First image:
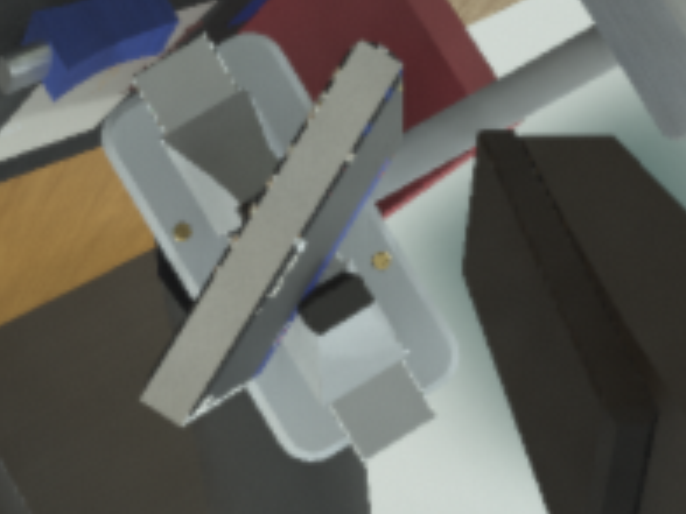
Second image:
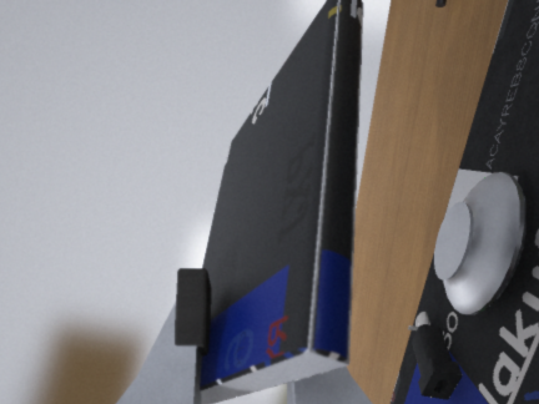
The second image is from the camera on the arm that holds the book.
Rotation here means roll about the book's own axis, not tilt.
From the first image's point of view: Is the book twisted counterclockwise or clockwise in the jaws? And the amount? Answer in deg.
Counterclockwise, 28°
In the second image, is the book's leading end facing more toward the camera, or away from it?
Away
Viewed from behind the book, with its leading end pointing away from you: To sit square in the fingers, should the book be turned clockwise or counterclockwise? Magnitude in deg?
Counterclockwise, 28°
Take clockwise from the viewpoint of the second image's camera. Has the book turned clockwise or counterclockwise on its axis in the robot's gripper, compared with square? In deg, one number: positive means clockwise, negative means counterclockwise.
28
